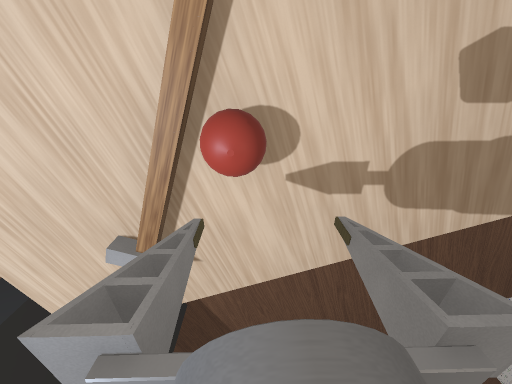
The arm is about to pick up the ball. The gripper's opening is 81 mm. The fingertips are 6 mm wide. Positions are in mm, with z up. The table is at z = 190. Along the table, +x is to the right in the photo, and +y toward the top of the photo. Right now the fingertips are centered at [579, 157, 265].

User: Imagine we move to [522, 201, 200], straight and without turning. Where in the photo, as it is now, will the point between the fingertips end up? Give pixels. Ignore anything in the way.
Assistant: [195, 131]

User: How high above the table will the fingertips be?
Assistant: 10 mm

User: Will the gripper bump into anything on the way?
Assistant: Yes

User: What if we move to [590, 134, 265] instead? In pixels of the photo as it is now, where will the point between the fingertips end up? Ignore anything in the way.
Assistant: [285, 250]

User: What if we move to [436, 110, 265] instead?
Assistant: [68, 278]
